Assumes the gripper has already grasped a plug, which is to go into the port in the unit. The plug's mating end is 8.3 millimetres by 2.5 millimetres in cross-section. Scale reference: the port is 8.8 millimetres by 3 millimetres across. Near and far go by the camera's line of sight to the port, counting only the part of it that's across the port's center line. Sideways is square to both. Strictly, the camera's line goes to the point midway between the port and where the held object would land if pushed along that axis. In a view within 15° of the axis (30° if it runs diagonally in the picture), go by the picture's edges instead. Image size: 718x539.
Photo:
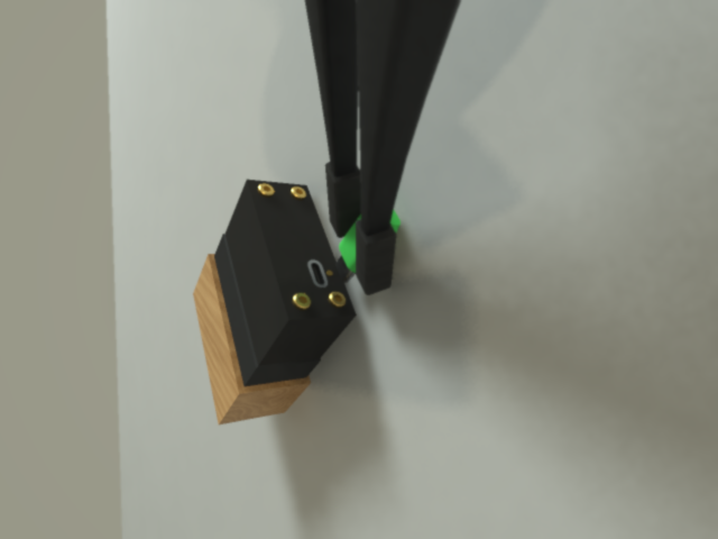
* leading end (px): (341, 273)
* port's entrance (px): (317, 273)
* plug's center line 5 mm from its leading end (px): (349, 263)
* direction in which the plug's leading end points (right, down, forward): [-0.50, 0.63, 0.59]
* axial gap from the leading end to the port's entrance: 5.8 mm
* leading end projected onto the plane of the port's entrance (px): (334, 283)
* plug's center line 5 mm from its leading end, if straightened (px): (348, 263)
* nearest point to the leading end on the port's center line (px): (324, 262)
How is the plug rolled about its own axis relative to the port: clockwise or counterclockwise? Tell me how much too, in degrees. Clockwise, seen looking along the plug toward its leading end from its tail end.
counterclockwise, 1.9°
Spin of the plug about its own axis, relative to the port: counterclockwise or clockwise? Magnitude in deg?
counterclockwise, 1.9°
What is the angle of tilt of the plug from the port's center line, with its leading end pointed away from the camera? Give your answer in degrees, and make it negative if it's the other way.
-6.1
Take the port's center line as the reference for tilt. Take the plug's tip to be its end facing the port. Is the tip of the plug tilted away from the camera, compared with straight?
No
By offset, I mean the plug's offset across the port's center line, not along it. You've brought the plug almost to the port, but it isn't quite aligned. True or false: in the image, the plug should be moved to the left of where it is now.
True
